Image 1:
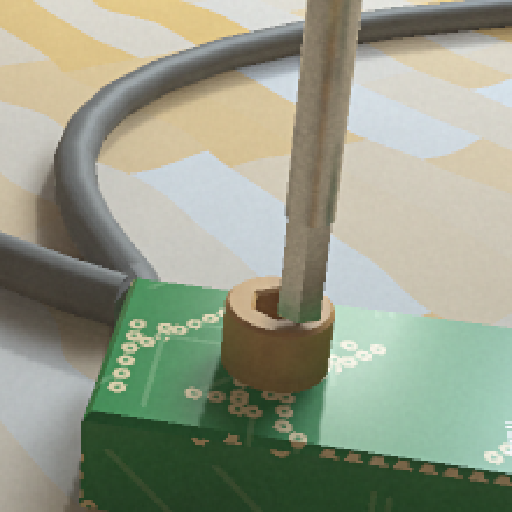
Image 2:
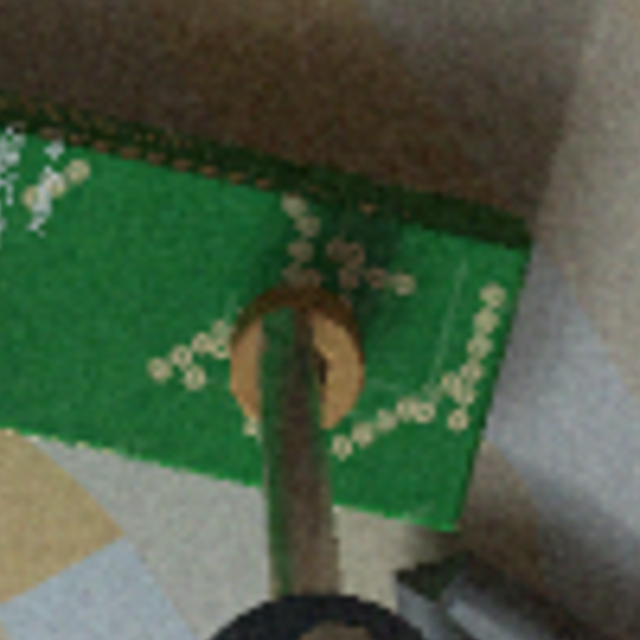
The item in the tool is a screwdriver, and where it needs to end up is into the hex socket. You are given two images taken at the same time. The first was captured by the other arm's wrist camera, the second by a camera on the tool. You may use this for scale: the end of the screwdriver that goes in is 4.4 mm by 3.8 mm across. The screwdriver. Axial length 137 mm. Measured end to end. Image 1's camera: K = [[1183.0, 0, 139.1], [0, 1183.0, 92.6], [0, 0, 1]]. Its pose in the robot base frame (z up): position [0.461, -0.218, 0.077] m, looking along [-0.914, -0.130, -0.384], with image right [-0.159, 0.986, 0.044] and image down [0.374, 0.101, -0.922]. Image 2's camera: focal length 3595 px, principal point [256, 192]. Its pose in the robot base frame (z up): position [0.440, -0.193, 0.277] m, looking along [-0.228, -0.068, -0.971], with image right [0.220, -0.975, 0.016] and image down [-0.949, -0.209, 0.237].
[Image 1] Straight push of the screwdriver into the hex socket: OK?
No. Move the screwdriver 2 mm left and 3 mm away from the camera. Then guide it straight in.
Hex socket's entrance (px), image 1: [280, 302]
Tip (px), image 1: [299, 313]
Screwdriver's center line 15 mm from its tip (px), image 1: [316, 163]
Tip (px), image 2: [283, 333]
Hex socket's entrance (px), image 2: [297, 371]
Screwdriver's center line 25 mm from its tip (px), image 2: [292, 434]
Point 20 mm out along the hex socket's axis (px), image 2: [305, 453]
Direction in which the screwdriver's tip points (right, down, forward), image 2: [-0.02, -0.24, 0.97]
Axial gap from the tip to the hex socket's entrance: 1 mm
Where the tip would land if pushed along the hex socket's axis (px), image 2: [283, 329]
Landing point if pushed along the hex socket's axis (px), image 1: [298, 323]
